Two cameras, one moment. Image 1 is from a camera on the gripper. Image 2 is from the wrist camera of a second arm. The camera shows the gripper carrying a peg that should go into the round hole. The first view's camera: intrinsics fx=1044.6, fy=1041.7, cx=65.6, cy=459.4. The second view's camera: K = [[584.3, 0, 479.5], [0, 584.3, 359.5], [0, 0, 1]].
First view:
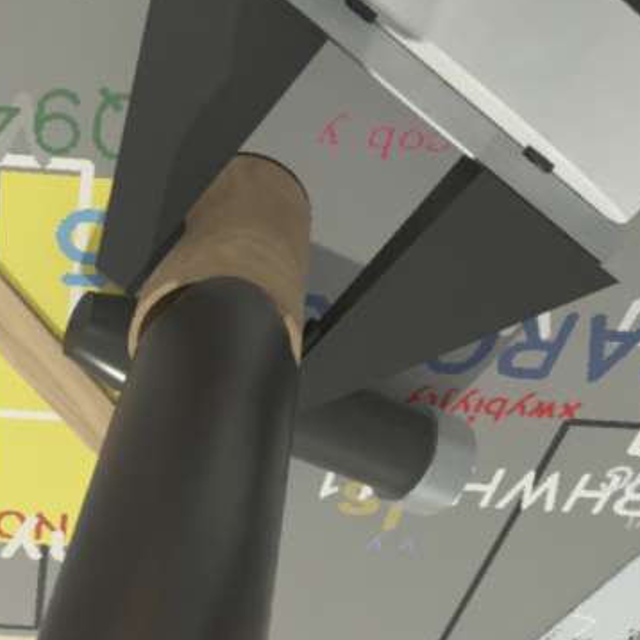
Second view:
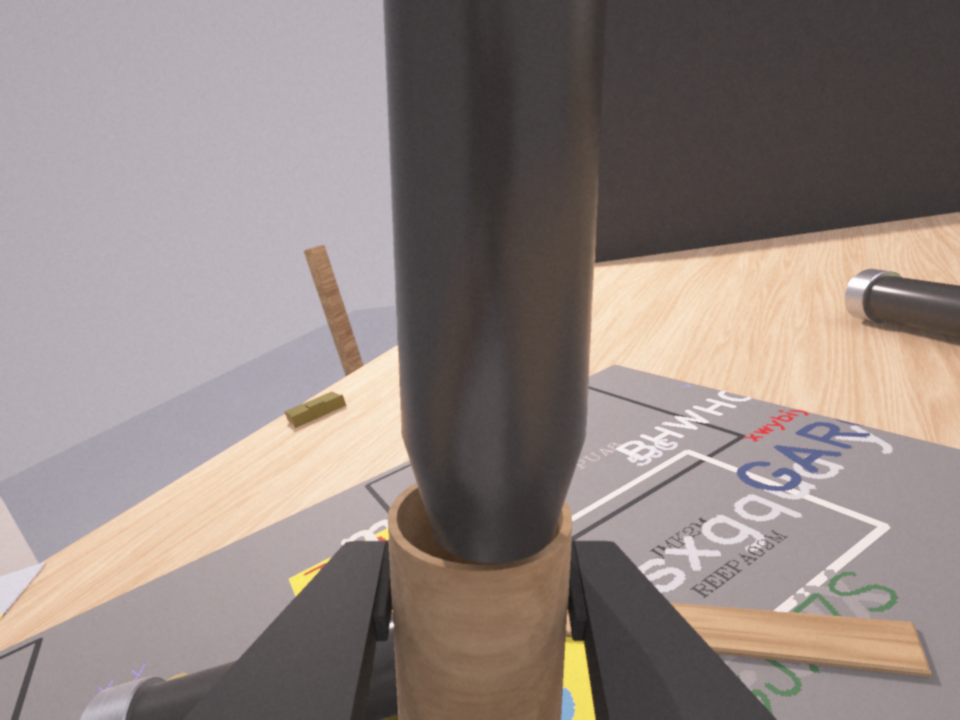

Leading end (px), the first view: (226, 323)
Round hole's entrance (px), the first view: (213, 349)
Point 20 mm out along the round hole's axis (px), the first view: (198, 419)
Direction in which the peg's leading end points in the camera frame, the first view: [0.23, -0.63, 0.74]
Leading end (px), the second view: (493, 526)
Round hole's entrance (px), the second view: (479, 512)
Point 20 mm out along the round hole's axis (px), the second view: (479, 390)
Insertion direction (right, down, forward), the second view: [0.00, 0.95, 0.30]
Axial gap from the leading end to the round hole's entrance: 1.3 mm
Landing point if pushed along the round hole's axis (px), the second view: (493, 534)
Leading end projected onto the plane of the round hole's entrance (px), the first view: (226, 320)
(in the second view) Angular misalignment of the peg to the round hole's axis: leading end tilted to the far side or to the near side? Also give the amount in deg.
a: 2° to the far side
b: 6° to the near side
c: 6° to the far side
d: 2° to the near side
d
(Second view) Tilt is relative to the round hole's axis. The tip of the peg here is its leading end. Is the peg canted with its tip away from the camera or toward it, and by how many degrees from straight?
Tip toward the camera, 2°
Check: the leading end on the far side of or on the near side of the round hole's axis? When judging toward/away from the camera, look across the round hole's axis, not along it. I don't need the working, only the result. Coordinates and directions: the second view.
Near side
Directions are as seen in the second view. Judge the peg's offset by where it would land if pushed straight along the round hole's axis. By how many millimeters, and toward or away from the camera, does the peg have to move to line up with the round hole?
5.8 mm away from the camera.
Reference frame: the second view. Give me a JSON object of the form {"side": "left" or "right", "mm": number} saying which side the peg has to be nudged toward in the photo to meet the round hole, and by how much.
{"side": "left", "mm": 2.0}
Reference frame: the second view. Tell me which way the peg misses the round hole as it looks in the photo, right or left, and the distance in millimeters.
Right, 2.0 millimeters
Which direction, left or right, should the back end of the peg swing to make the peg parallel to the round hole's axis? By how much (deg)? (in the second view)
0°
